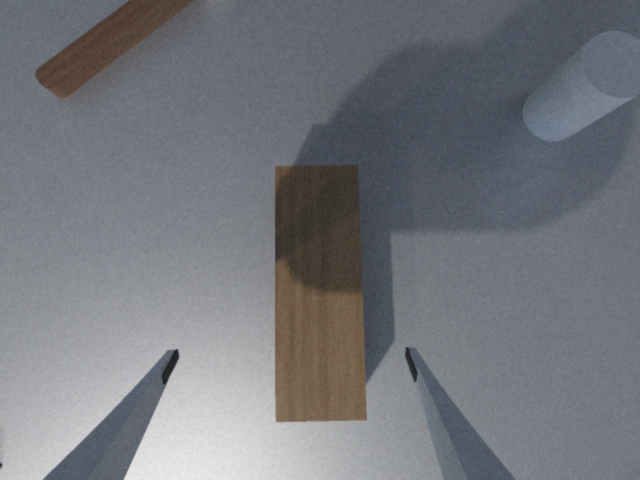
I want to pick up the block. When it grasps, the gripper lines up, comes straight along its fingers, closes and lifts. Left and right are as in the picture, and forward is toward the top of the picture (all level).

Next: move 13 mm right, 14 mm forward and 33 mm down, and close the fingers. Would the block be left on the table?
Yes.
